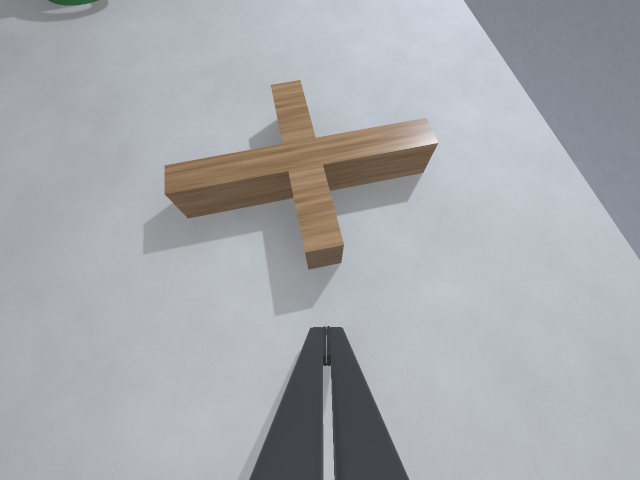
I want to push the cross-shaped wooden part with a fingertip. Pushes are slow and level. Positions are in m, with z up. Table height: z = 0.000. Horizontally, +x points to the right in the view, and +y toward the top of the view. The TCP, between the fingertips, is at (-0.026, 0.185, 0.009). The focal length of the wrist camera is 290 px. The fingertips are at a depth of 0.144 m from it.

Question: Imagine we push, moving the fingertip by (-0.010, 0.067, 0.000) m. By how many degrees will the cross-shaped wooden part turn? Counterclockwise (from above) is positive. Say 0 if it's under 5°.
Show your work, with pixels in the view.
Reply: The push goes from (326, 330) to (307, 212).
In the view, it goes mostly up.
The center of mass is at (304, 169). Projected to the push's height, it's at (304, 174).
The push's line passes through the center of mass.
Pushing up, through the center of mass, slides it with almost no turn.
Answer: 0
